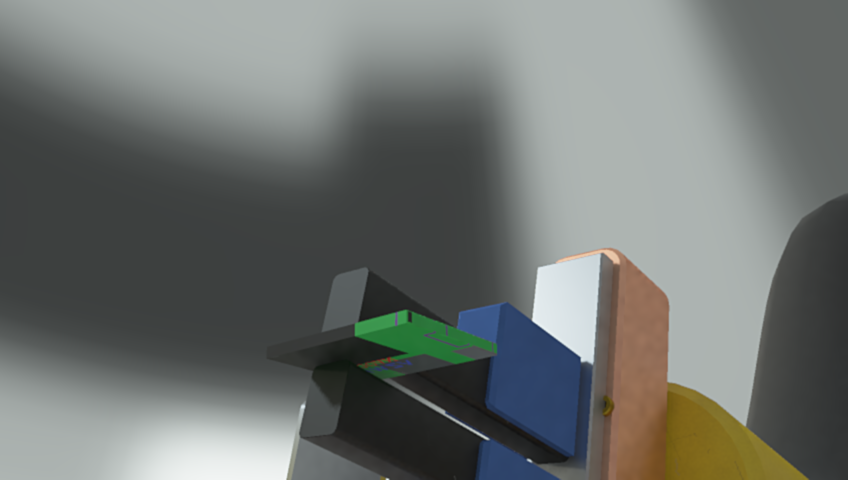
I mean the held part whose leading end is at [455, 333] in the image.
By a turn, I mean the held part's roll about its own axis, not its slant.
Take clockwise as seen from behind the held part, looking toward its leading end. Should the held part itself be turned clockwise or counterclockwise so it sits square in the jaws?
Counterclockwise

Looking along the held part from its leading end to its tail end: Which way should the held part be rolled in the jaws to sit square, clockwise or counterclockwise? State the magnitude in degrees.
Clockwise, 11°

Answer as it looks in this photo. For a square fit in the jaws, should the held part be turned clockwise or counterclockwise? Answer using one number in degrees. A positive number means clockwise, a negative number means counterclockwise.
11

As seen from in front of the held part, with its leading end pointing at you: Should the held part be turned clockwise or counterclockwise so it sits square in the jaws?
Clockwise
